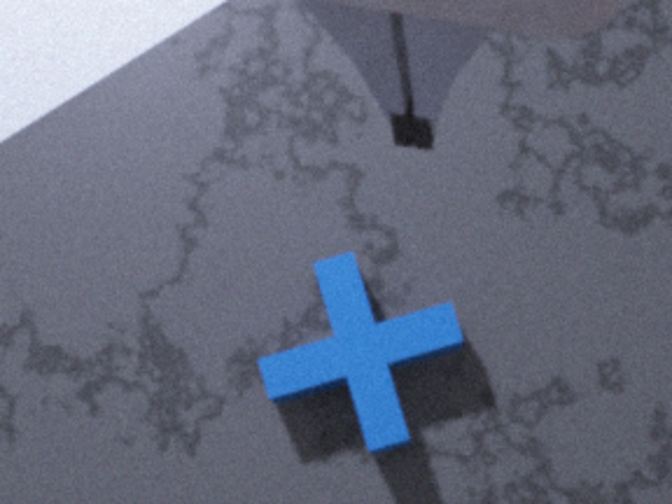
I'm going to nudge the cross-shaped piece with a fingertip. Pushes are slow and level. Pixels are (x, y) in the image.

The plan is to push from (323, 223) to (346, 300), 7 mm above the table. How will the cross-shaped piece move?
It slides along with almost no turn.
